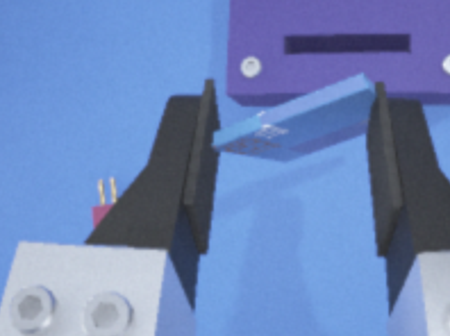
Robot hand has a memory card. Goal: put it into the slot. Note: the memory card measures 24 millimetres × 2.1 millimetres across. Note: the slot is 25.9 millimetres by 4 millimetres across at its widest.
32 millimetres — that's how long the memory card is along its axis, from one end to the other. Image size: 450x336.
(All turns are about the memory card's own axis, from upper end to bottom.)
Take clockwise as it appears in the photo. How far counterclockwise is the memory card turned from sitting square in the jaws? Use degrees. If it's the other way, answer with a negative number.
18
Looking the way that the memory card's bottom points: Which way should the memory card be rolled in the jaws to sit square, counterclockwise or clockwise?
clockwise
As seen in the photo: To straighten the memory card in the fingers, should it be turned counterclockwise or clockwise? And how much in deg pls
clockwise, 18°
